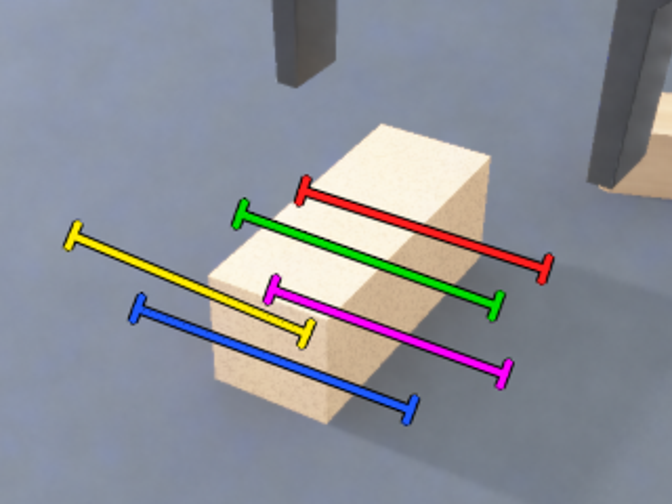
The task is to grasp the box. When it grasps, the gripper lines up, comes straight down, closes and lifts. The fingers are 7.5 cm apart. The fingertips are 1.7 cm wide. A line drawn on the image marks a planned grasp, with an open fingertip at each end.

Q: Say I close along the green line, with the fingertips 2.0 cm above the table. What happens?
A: It's held firmly, and lifts cleanly.
